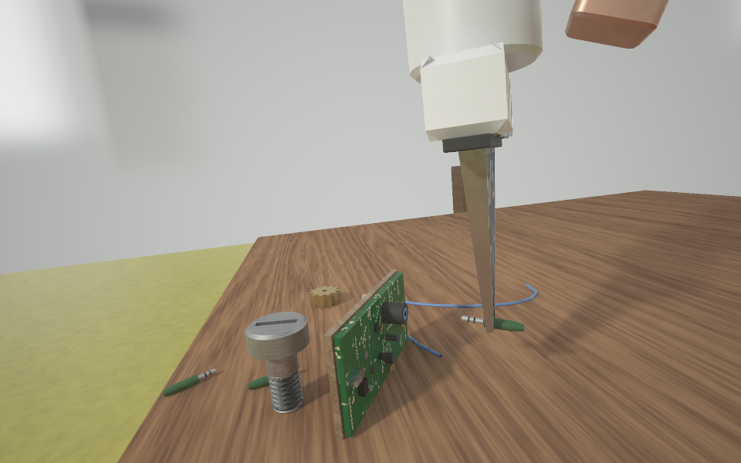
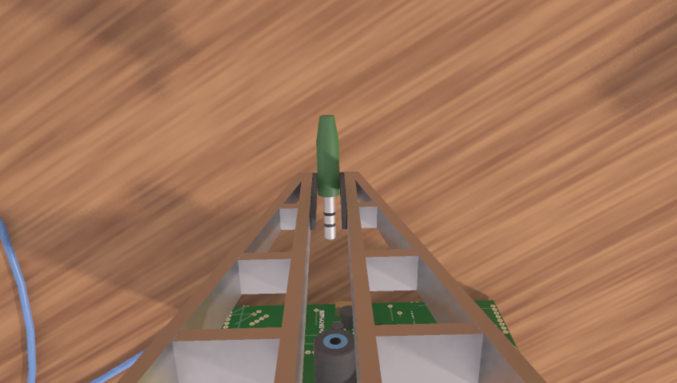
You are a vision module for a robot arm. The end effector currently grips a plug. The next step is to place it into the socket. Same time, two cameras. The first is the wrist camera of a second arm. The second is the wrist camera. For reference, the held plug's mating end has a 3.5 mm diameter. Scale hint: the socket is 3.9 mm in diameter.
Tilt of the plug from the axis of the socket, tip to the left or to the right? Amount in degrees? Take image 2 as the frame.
0°
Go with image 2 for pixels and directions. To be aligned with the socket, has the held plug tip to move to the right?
yes
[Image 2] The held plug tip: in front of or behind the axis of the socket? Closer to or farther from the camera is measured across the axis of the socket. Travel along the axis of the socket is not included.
behind
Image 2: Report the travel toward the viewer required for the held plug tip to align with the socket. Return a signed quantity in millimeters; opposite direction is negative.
0.9
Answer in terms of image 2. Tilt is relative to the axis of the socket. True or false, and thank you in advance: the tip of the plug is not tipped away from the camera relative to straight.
True
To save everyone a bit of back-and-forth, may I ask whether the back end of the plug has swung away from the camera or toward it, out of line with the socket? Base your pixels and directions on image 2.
Away
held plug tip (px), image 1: (461, 318)
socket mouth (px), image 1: (405, 313)
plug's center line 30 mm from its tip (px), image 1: (511, 325)
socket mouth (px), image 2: (335, 341)
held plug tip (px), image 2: (330, 238)
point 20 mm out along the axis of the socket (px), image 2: (334, 288)
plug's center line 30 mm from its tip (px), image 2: (327, 140)
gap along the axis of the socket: 36.9 mm
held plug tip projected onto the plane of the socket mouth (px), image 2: (332, 339)
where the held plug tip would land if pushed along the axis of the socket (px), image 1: (405, 314)
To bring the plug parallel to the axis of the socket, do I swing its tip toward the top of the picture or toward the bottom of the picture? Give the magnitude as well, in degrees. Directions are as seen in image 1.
down, 5°
